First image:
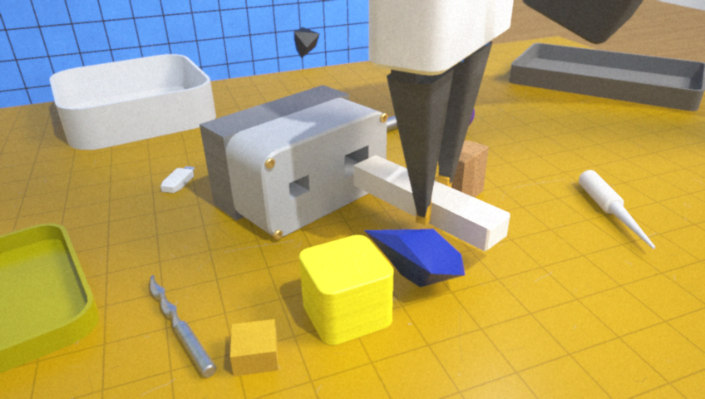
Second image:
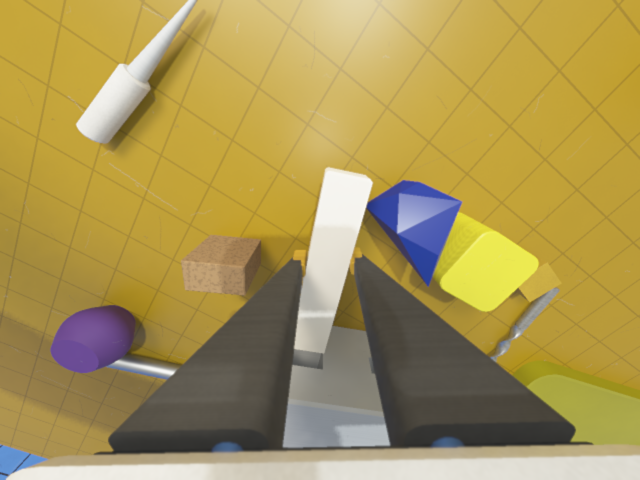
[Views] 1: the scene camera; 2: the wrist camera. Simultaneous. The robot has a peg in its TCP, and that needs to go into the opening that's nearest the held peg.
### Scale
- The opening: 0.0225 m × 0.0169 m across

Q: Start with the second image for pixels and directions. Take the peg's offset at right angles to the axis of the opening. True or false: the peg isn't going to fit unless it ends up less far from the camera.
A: True
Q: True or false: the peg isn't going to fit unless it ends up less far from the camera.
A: True
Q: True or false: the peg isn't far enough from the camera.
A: False
